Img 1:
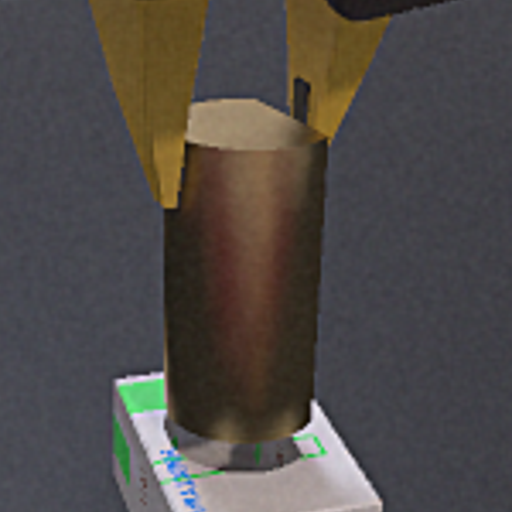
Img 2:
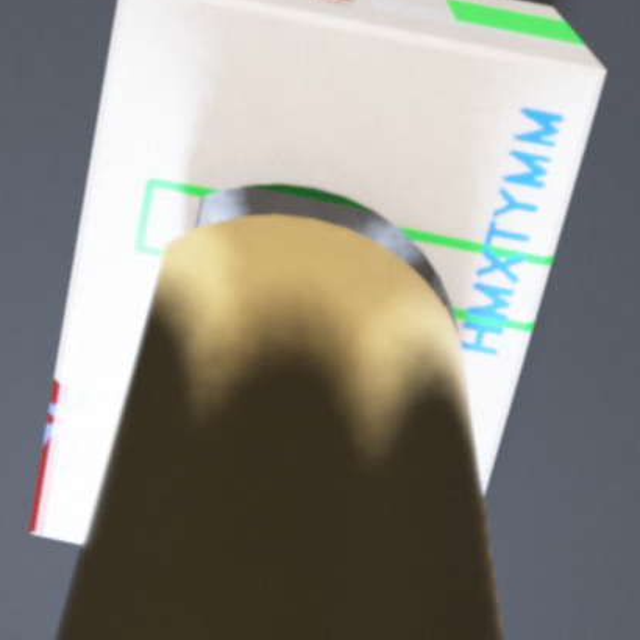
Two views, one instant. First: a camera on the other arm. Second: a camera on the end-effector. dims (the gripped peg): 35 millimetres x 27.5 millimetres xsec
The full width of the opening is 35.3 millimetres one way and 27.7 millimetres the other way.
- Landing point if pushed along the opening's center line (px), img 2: (276, 355)
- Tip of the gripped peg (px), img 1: (241, 403)
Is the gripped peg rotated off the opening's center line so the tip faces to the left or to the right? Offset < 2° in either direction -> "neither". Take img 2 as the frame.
neither
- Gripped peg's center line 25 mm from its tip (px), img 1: (244, 304)
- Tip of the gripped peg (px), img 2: (275, 384)
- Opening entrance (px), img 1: (240, 425)
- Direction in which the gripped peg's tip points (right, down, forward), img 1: [-0.02, 0.89, 0.45]
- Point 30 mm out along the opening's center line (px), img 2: (265, 523)
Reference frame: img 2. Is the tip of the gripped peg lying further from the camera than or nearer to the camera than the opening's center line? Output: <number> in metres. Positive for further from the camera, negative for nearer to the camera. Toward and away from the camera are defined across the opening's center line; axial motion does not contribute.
0.0000
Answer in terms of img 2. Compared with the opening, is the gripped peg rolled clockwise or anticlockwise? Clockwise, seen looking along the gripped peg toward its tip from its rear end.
Anticlockwise
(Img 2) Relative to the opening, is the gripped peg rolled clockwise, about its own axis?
No
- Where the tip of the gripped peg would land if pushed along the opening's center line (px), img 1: (239, 425)
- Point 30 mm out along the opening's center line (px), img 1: (247, 315)
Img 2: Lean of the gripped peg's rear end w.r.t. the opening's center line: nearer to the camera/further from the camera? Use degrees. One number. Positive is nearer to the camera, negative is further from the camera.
-6
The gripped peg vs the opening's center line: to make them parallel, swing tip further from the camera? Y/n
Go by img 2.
Yes
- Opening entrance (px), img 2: (275, 355)
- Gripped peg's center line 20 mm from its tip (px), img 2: (262, 519)
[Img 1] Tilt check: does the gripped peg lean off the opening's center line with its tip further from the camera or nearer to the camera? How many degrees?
6° nearer
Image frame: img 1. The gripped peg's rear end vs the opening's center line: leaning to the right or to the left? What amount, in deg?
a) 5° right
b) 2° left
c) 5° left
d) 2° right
b
